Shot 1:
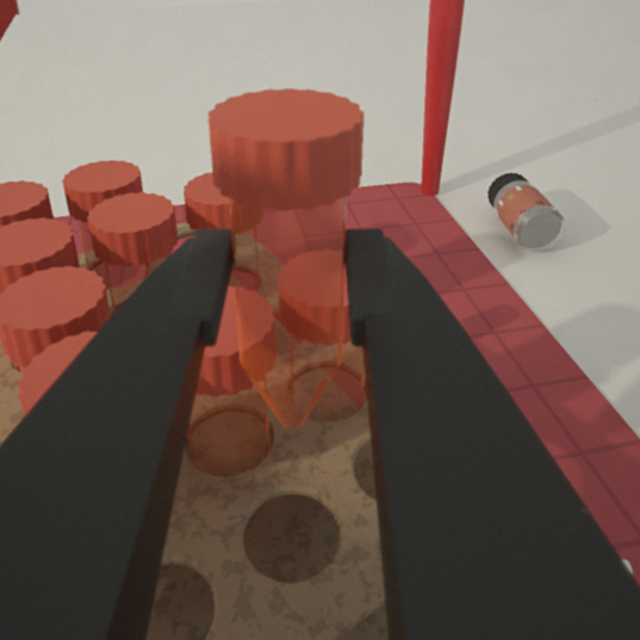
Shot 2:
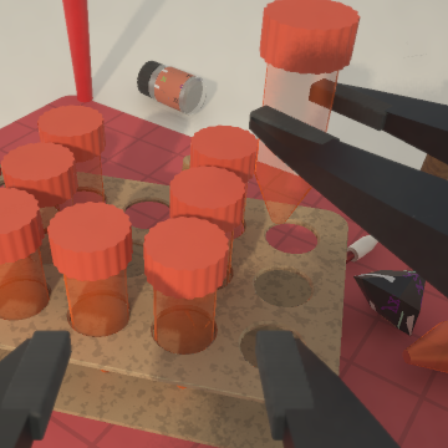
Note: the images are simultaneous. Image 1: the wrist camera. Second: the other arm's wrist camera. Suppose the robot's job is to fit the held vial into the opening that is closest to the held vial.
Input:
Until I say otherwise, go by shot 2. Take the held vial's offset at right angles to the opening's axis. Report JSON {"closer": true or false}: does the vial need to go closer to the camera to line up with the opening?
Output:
{"closer": true}
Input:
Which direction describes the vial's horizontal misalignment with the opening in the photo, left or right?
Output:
Left
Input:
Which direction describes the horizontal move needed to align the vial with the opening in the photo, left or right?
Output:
Right
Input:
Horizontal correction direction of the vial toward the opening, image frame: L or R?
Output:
R
